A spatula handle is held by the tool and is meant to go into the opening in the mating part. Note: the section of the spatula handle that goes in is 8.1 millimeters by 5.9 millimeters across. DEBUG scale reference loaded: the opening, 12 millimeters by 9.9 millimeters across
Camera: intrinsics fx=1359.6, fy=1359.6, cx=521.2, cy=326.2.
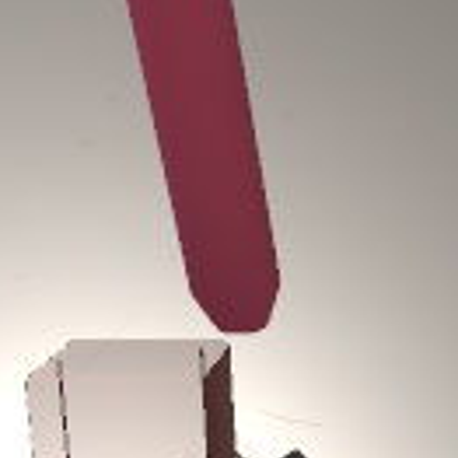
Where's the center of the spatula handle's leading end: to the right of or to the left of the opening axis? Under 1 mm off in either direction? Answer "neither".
Right
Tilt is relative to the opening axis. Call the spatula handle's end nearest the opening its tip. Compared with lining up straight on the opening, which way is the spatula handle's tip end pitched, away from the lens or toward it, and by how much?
Away from the lens, 17.8°
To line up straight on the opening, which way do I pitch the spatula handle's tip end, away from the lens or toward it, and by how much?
Toward the lens, 17.8°
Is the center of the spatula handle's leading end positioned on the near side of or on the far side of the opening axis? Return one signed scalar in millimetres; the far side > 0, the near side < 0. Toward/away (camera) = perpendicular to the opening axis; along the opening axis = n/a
6.2
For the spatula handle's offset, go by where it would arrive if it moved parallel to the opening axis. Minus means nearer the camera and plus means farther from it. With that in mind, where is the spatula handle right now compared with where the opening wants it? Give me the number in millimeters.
+6.2 mm
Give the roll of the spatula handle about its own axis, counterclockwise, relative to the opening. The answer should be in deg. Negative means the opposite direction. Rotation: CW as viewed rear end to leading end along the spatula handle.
-3.6
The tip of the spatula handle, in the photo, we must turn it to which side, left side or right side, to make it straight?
left
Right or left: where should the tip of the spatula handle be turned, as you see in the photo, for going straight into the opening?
left
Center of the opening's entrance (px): [131, 357]
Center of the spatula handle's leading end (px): [242, 323]
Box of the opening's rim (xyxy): [58, 341, 203, 374]
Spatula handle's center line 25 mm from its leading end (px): [192, 66]
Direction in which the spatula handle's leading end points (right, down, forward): [0.05, 0.83, 0.56]
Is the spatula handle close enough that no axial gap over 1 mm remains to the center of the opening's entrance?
Yes
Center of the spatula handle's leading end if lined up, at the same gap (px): [130, 348]
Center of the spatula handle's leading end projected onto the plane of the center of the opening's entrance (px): [243, 331]
